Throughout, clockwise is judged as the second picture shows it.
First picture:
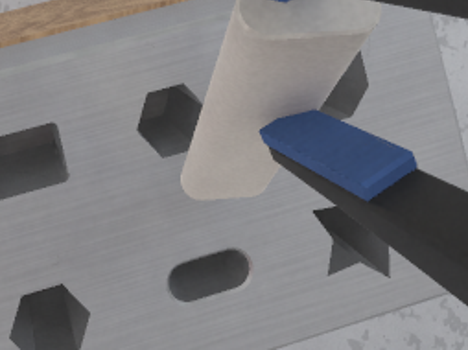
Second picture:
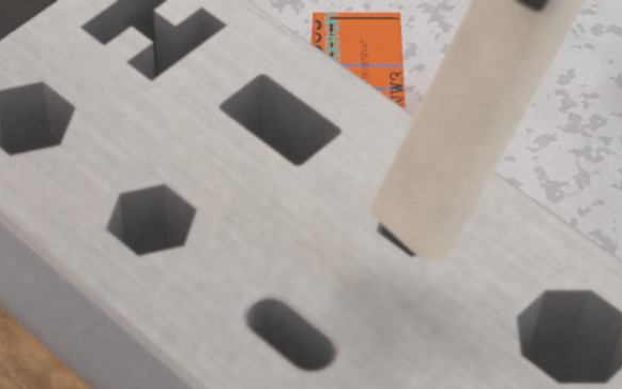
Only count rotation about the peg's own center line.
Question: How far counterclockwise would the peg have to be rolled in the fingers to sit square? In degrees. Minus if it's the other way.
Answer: 26

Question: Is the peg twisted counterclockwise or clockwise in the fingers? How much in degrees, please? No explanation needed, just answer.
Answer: Clockwise, 26°
